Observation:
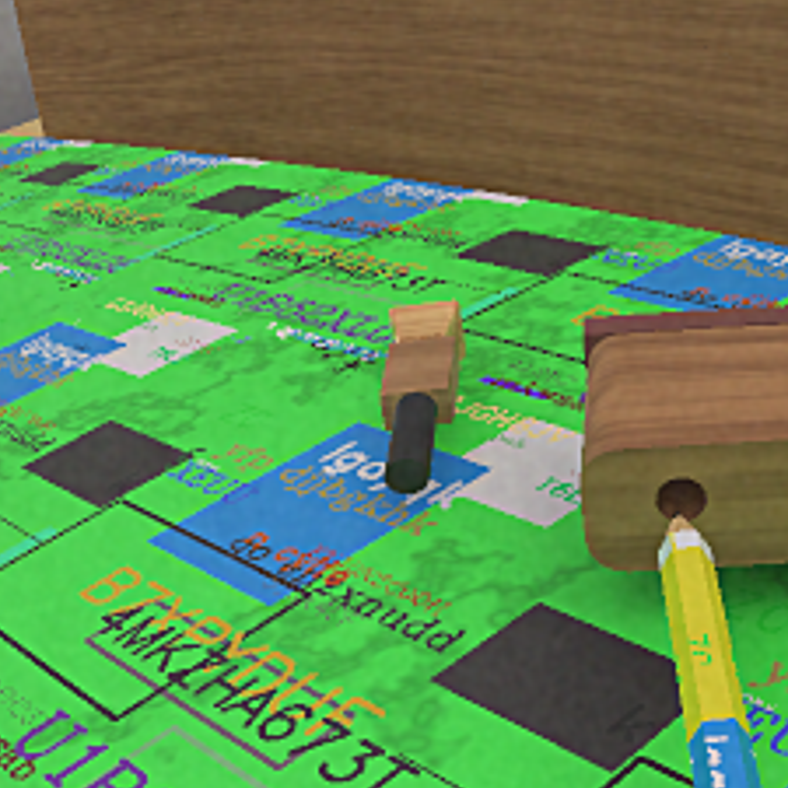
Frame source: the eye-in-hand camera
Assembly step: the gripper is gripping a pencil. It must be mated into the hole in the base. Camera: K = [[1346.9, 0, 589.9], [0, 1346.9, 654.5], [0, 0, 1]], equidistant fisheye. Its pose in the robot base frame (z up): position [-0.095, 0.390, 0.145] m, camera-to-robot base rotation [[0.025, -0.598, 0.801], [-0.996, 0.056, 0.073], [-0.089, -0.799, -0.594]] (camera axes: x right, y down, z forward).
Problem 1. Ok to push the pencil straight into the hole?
Not yet. Tilt the pencil's back end 4.0° left, pivoting on its leading end. Move the pencil 0.9 mm right and 1.2 mm farther from the camera. Then guide it straight in.
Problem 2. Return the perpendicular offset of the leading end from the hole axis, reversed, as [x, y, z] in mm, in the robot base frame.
[0.0, -0.9, -1.2]
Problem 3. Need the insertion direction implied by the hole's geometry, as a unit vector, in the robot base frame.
[1.00, 0.00, 0.00]
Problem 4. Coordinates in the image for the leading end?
(677, 514)
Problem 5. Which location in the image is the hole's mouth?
(681, 500)
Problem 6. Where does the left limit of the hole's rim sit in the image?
(655, 501)
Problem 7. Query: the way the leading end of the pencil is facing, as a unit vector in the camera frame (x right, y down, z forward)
[-0.04, -0.60, 0.80]
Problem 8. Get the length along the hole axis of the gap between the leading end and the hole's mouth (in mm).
6.5 mm
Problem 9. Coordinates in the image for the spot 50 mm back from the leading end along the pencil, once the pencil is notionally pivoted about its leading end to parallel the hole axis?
(687, 702)
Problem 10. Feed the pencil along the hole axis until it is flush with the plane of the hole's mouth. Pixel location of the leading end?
(675, 494)
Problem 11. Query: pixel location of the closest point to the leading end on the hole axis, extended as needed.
(682, 519)
